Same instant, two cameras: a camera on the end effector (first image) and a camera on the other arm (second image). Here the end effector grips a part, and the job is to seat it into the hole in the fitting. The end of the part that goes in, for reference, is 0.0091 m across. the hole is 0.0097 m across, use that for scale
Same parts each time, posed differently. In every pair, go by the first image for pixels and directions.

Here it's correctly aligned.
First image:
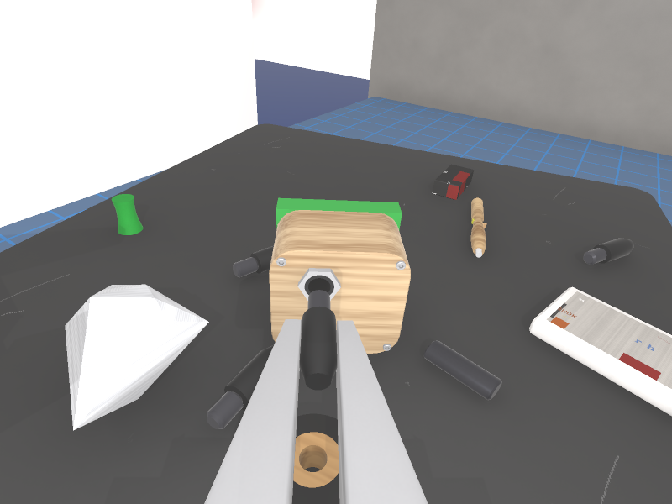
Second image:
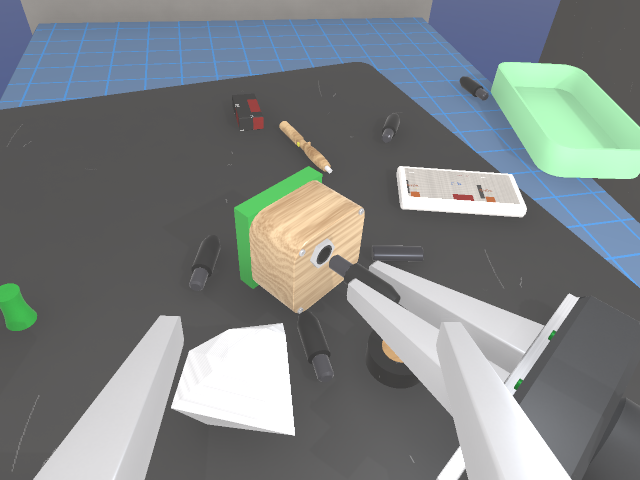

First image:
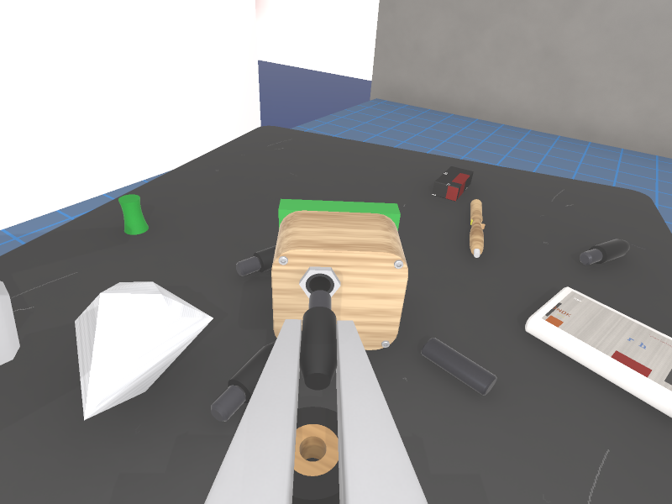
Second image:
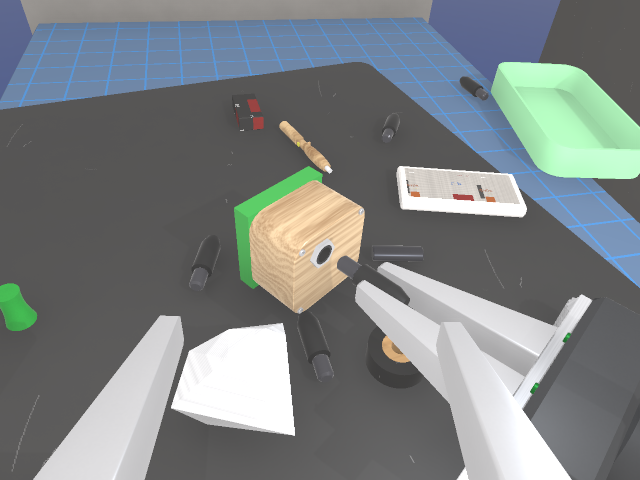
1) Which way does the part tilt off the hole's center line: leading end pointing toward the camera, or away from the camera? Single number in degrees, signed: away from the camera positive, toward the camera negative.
+0.1
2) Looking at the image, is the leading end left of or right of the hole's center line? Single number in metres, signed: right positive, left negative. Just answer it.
0.000
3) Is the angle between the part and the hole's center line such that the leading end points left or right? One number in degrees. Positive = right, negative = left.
+0.5
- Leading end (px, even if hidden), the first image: (320, 296)
